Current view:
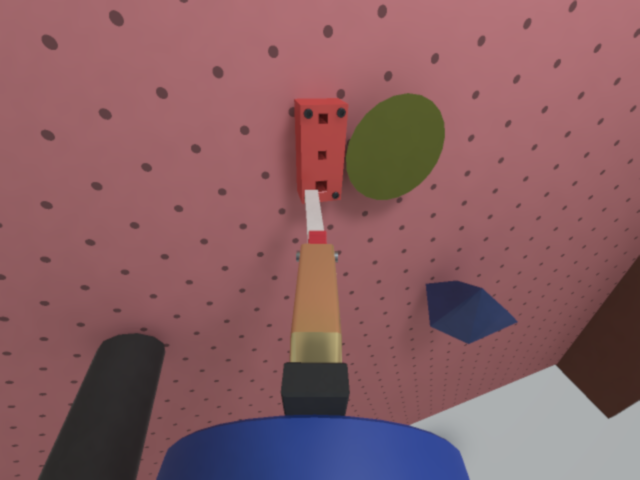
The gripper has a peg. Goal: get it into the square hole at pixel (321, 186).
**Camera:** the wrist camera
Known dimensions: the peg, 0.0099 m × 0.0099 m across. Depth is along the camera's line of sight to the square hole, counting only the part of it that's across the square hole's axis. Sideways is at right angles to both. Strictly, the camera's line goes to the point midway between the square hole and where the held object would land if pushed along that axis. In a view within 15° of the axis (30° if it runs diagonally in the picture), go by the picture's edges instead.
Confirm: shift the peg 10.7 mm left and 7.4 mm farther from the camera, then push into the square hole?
Not yet. That move goes the wrong way. Tilt the peg's tail end 8 deg right and 6 deg farther from the camera, pivoting on its tip. Shift the peg 10.7 mm right and 7.4 mm farther from the camera. Then guide it straight in.

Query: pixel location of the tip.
(311,195)

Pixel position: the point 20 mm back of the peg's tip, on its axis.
(312,208)

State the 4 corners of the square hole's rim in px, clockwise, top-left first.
(315,181), (327,180), (326,191), (315,192)

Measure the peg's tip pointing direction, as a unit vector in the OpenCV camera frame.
[-0.07, -0.57, 0.82]

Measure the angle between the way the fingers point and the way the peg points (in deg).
5

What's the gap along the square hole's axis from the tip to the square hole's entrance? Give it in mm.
17.9 mm

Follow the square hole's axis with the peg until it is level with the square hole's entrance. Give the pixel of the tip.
(306,185)
